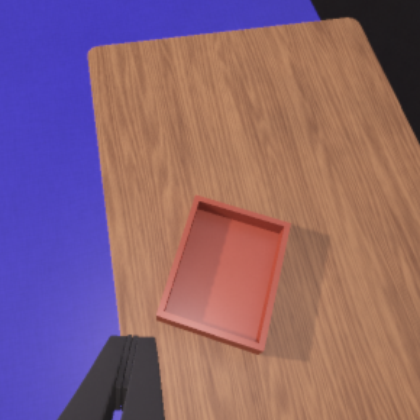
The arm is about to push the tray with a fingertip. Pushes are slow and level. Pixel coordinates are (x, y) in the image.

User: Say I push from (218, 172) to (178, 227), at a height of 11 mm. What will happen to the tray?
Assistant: It slides, and turns counterclockwise by about 25° (seen from above).
